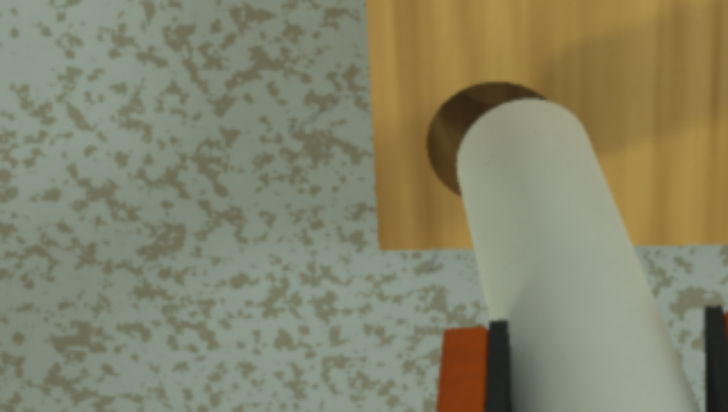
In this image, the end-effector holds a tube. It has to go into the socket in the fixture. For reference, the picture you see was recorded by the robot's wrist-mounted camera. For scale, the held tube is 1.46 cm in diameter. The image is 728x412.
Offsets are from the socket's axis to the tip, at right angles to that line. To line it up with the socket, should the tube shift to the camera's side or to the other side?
the other side

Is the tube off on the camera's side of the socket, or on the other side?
the camera's side

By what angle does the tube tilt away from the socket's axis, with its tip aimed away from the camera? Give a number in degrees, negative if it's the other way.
1.5

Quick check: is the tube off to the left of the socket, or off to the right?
It's off to the right.

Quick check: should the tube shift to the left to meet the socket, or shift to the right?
It should shift to the left.

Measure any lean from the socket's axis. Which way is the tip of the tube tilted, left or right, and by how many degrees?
Left, 10.3 degrees

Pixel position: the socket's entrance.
[497, 144]

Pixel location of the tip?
[524, 159]

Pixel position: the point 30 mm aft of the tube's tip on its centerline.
[576, 325]

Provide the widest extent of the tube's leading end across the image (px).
136 px

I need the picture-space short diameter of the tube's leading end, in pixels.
116 px

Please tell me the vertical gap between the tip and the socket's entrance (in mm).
7.6 mm

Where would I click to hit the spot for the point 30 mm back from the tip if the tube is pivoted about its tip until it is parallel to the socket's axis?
[515, 333]

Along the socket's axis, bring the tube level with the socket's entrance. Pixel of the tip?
[525, 125]
